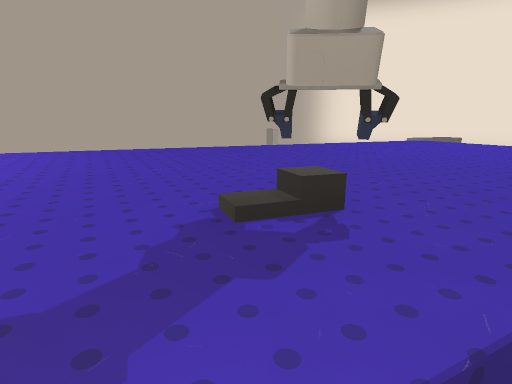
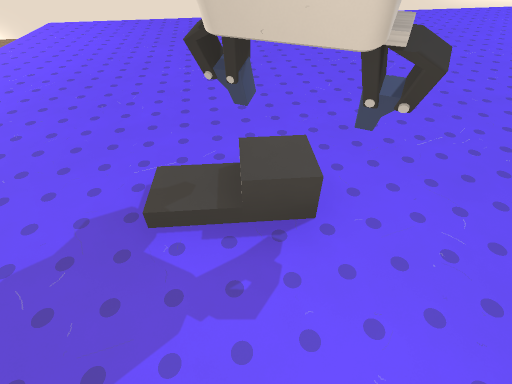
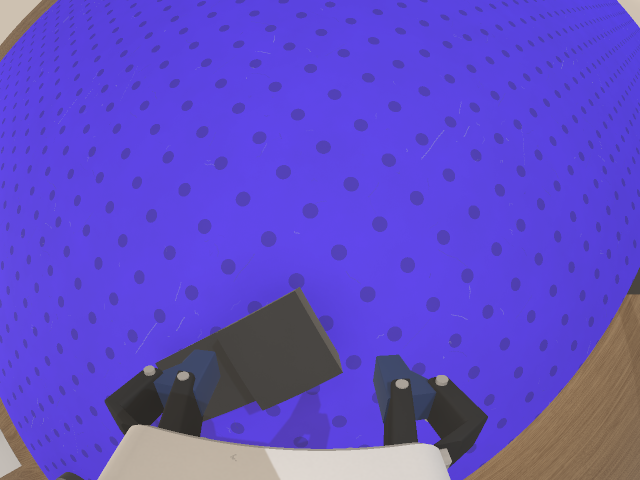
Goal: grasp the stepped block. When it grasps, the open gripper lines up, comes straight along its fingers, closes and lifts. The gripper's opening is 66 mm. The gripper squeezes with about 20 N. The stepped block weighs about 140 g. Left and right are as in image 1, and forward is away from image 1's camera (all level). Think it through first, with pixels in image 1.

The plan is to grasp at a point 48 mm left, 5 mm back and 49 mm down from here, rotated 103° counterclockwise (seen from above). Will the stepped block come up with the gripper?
Open fingertips: (271, 178) and (281, 191)
Their height above the table: 23 mm
Way in: clear.
The fingers overlap it by 18 mm from their tips.
They meet a corner or a slope.
That's too steep for friction to hold.
Answer: No.
